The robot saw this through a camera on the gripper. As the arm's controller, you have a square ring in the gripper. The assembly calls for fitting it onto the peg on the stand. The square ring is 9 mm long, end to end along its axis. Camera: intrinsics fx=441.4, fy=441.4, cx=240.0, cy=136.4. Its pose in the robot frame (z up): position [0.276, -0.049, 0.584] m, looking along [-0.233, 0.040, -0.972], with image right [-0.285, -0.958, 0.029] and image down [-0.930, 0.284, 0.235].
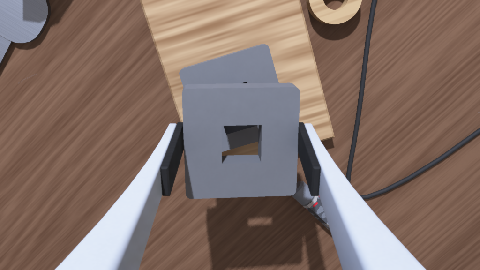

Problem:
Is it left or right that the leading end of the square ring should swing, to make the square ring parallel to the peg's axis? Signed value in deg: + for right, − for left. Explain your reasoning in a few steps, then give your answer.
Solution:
Leading end at (239, 137)
10 mm back along its center line: (241, 145)
If it were straight, that would be at (240, 144)
The difference has a component of 1.6 px right
At about 2.95 px/mm, that's 1.6 / 2.95 = 0.5 mm
Its rear end leans asin(0.5 / 10) = 3° that way, so its leading end points left
Answer: 3

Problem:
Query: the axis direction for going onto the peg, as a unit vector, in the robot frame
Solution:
[0.00, 0.00, -1.00]

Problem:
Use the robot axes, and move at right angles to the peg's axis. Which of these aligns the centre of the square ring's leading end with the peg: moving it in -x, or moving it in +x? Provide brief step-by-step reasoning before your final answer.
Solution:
Move right ≈ -0.6 mm, along [-0.29, -0.96, 0.00]
Move down in the image ≈ -8.0 mm, along [-0.96, 0.29, 0.00]
x: -0.6 × -0.29 + -8.0 × -0.96 = 7.9 mm
Answer: +x

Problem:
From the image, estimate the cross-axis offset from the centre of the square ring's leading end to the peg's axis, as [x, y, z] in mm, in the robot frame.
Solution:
[7.8, -1.7, 0.0]

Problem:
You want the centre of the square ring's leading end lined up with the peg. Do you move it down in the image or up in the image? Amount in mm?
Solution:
Up, 8.0 mm

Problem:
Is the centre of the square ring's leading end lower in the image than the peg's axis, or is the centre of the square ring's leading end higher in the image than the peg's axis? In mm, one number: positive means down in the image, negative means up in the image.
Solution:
8.0

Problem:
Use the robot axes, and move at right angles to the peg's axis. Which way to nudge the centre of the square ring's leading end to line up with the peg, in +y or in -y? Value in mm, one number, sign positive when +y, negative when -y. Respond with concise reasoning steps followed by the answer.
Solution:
Move right ≈ -0.6 mm, along [-0.29, -0.96, 0.00]
Move down in the image ≈ -8.0 mm, along [-0.96, 0.29, 0.00]
y: -0.6 × -0.96 + -8.0 × 0.29 = -1.7 mm
Answer: -1.7

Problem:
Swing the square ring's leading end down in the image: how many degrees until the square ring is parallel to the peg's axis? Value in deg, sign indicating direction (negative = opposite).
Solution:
3

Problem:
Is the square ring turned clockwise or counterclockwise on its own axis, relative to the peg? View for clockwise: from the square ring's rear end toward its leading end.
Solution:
Clockwise

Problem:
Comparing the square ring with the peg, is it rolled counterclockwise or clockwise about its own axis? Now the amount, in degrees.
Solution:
Clockwise, 16°
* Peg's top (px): (237, 113)
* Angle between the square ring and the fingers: 7°
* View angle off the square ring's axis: 17°
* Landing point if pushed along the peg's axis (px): (239, 134)
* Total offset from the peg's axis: 8.0 mm
